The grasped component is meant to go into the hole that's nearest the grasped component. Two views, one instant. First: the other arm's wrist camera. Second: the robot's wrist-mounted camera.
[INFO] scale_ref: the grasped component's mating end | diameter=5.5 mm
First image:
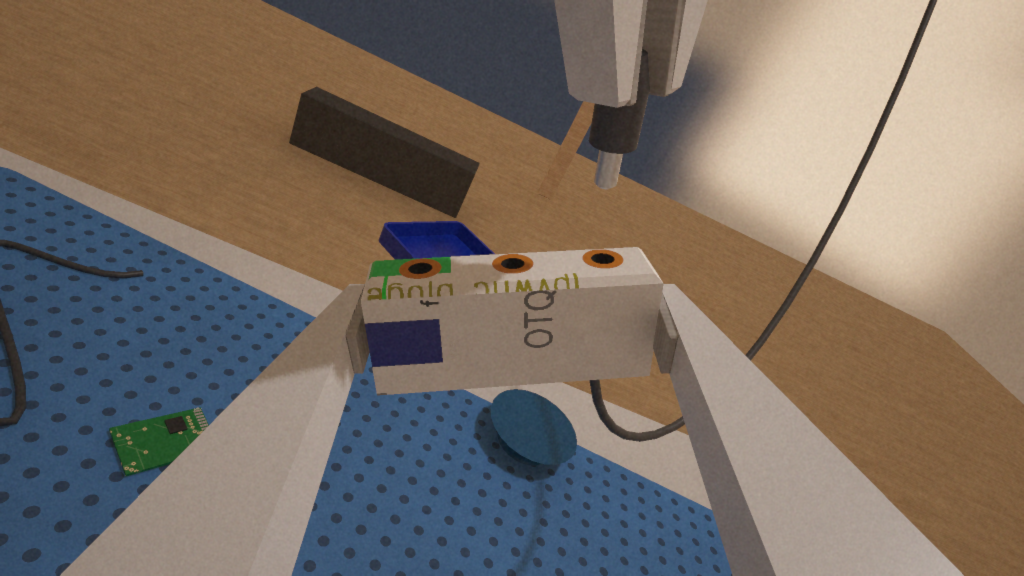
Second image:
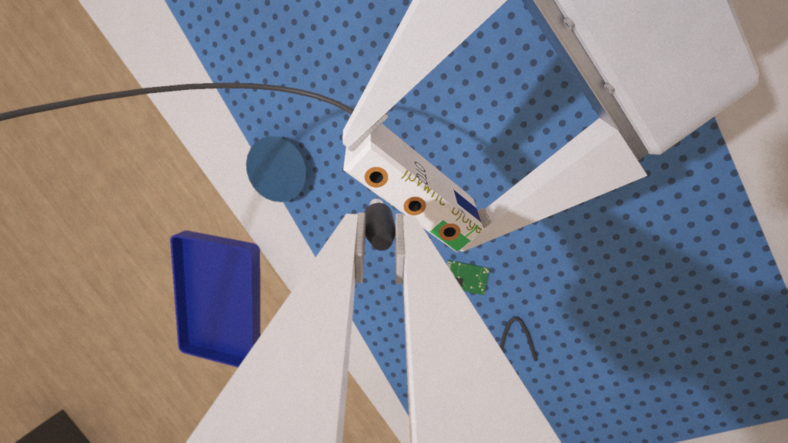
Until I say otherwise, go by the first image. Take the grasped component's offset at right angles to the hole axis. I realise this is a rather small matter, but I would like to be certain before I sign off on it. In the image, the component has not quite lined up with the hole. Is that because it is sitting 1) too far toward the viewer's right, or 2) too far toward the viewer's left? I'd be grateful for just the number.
2
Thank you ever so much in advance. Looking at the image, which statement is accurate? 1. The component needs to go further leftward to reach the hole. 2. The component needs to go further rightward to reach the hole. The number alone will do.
2
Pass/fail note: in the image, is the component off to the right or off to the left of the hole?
Off to the left
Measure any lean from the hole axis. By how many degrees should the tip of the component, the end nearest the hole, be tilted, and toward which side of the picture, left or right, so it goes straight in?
6° to the right
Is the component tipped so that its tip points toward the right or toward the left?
Its tip points toward the left.
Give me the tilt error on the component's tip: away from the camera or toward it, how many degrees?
Away from the camera, 8°
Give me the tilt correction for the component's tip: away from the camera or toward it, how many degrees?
Toward the camera, 8°
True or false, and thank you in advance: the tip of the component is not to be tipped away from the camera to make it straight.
True
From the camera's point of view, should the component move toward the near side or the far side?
Toward the near side.
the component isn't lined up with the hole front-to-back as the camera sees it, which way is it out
back, away from the camera
